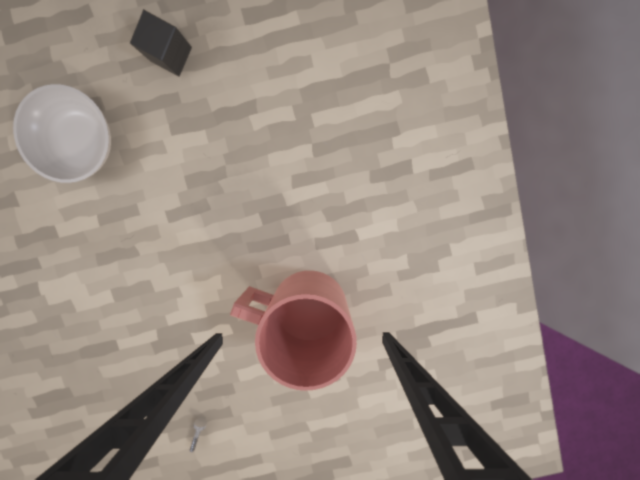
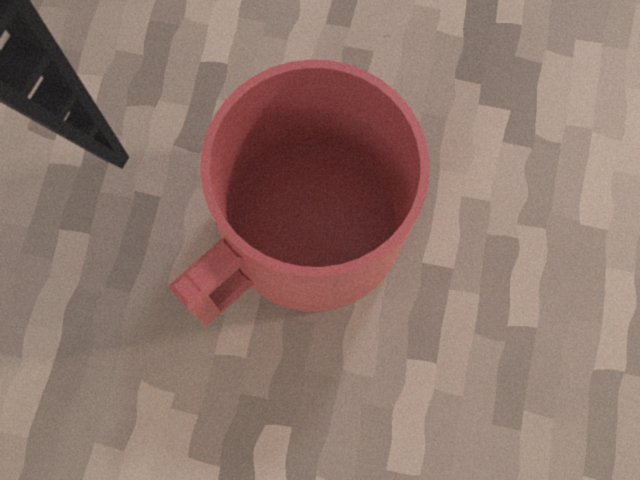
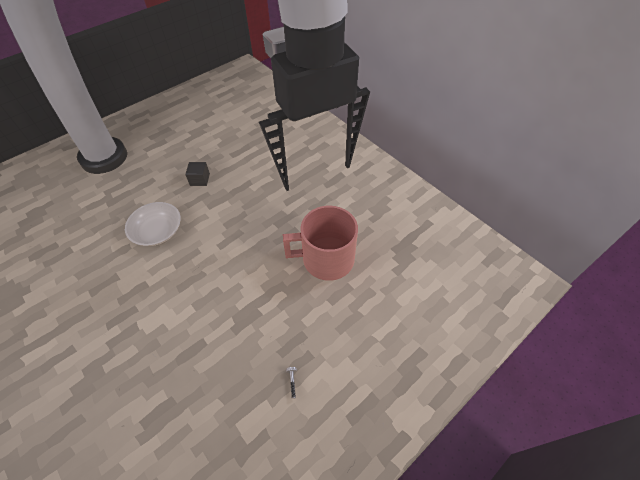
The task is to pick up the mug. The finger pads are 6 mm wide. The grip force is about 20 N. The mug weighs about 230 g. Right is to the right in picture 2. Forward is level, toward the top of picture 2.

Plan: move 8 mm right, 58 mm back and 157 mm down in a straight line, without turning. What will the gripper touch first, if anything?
The mug
